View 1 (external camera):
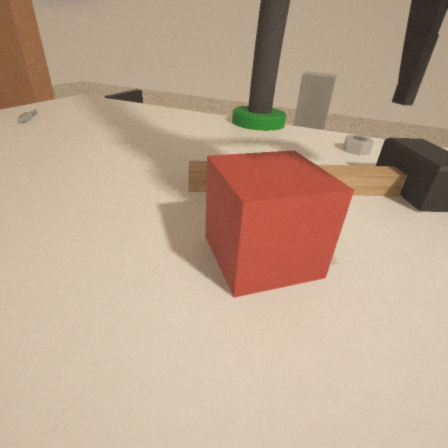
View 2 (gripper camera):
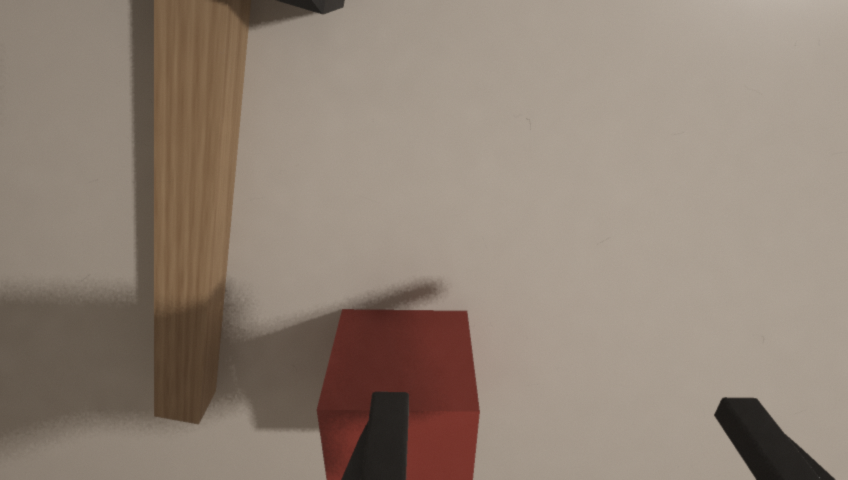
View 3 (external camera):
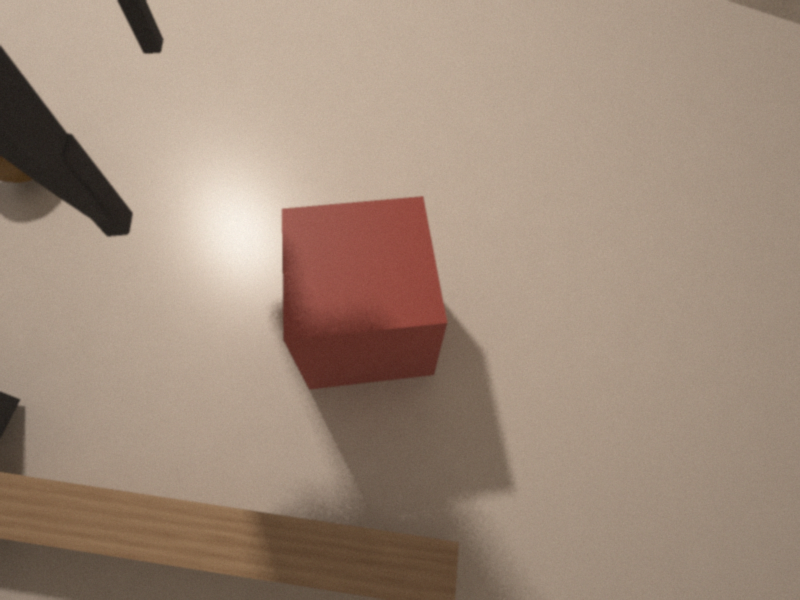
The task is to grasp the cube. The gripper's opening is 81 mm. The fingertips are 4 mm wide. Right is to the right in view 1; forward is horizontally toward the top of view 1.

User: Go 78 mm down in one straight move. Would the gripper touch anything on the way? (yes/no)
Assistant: no
